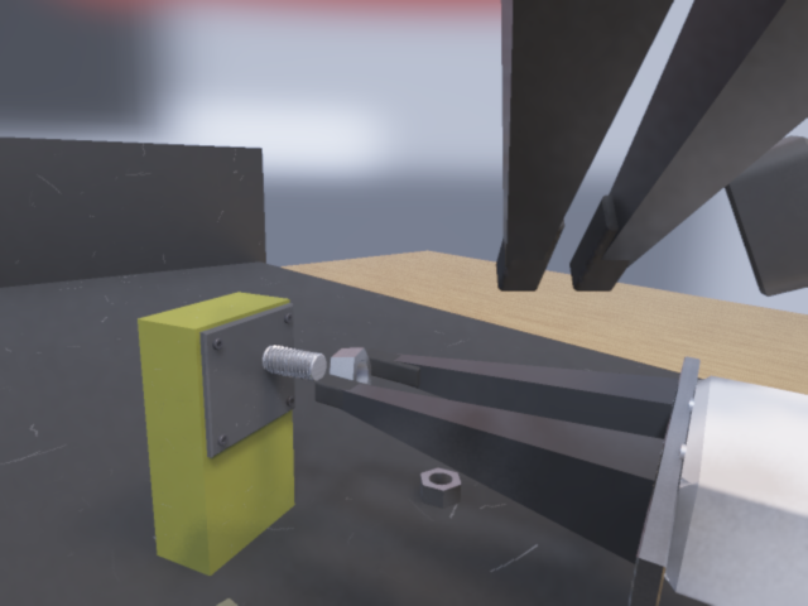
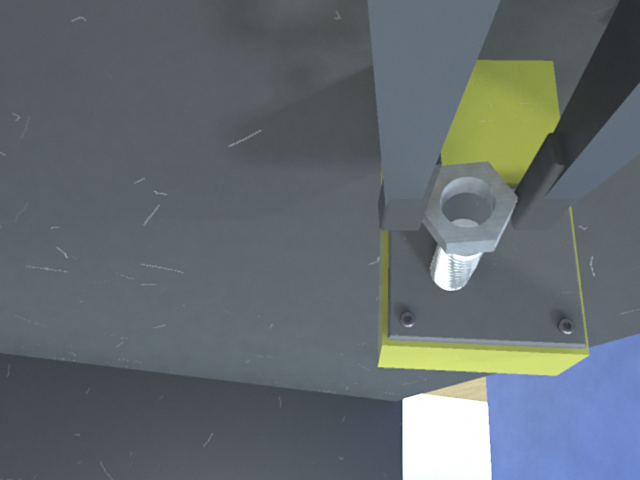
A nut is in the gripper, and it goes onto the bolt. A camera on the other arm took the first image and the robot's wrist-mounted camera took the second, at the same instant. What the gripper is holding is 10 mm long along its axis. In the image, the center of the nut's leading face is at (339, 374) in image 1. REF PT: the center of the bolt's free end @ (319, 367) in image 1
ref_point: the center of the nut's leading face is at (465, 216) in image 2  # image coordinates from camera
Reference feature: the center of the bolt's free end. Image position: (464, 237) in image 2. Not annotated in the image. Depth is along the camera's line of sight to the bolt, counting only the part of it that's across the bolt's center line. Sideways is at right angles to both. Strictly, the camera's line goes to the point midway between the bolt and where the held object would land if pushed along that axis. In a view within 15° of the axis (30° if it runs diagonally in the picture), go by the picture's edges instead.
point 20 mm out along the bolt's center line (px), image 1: (361, 375)
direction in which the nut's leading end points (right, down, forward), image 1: [-0.95, 0.04, 0.31]
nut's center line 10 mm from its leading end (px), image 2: (467, 202)
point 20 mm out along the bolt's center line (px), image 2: (479, 202)
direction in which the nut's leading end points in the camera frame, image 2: [0.20, 0.28, 0.94]
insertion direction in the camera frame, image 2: [0.06, 0.40, 0.91]
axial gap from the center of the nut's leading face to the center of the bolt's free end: 9 mm
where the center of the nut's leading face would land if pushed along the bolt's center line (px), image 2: (459, 231)
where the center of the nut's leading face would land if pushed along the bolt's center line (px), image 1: (320, 371)
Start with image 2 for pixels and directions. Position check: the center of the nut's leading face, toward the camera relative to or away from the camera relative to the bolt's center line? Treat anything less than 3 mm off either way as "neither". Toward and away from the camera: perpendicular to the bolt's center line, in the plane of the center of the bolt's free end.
neither
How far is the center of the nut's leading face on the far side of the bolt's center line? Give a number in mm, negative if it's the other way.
1
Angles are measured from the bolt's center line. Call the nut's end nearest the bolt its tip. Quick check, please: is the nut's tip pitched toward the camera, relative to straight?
No
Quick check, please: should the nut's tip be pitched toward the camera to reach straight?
Yes
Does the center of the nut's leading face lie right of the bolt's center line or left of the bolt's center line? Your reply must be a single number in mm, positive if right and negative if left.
-2
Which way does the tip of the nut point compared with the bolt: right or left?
Right
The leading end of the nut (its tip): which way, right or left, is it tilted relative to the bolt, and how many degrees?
Right, 5°
